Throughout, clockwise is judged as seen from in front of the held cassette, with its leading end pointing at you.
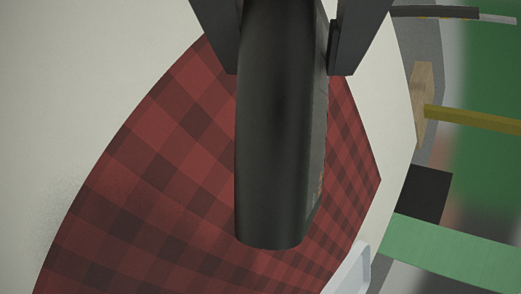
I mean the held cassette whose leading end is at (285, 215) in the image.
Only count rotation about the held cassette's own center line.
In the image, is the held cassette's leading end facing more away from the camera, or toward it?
Away

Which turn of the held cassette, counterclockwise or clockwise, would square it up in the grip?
Clockwise

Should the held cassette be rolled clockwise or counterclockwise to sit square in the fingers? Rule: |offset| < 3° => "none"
Clockwise
